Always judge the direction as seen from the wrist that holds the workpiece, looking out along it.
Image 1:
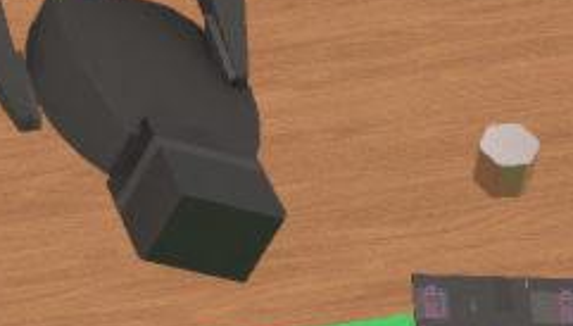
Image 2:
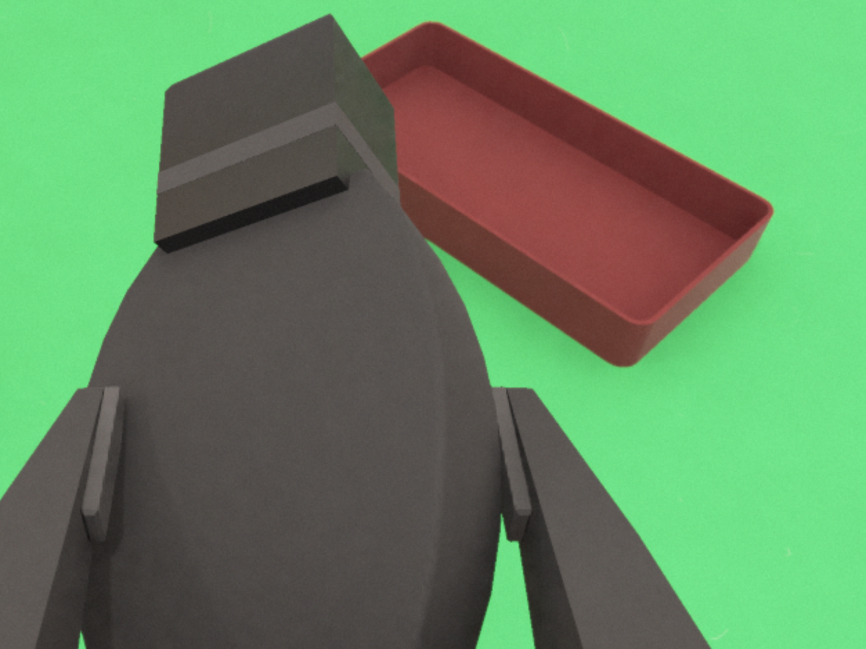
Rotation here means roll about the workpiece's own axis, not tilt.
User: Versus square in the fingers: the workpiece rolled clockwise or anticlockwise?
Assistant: anticlockwise
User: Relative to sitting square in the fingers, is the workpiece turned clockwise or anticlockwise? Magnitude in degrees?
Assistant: anticlockwise, 30°
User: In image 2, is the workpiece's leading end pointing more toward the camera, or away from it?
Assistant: away
